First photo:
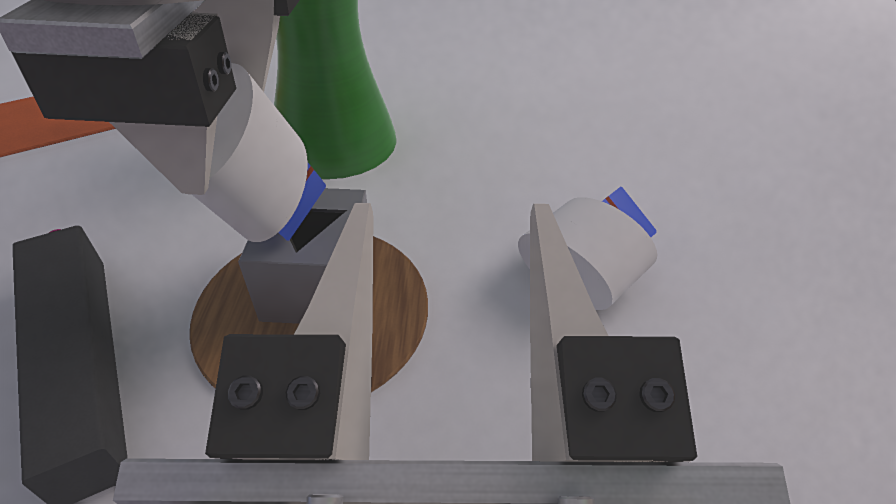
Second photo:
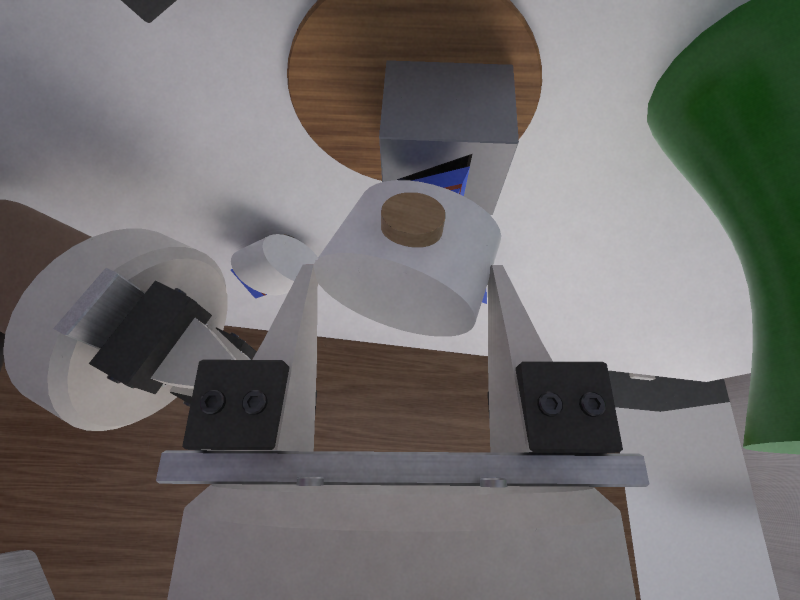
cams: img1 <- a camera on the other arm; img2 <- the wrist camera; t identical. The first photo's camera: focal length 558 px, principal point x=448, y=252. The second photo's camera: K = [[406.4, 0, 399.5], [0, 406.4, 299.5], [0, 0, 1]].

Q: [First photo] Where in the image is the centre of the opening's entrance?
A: x=306, y=222
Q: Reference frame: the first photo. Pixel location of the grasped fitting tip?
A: x=294, y=207
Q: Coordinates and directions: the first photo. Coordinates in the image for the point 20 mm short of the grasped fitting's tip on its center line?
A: x=263, y=175
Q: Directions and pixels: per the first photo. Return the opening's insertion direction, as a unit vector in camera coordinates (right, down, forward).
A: [-0.02, 0.71, 0.71]
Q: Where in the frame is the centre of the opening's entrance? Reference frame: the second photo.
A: x=442, y=181
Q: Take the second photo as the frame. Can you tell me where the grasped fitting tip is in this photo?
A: x=443, y=192
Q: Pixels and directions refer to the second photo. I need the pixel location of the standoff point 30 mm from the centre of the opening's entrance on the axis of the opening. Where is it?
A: x=441, y=260
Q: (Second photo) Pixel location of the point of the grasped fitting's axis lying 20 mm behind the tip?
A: x=423, y=230
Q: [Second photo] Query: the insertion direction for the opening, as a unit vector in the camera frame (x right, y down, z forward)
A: [0.05, -0.92, 0.38]
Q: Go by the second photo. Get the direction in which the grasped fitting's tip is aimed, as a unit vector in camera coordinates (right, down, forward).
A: [0.35, -0.72, 0.60]
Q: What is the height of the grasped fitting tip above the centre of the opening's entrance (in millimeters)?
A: 6.9
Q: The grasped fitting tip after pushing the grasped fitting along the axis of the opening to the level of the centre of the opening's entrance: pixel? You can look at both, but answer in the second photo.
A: x=443, y=175
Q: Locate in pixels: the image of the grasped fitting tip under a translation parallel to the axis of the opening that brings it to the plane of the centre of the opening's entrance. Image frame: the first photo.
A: x=297, y=222
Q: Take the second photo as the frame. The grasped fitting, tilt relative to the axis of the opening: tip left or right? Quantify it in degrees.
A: 16° right
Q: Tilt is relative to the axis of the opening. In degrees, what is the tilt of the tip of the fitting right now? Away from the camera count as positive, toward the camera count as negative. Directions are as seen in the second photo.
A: +18°
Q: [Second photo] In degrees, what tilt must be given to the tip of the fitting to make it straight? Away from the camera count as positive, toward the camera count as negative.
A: -18°
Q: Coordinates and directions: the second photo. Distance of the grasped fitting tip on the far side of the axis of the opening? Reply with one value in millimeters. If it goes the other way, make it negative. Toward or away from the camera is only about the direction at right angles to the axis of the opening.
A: -3.1
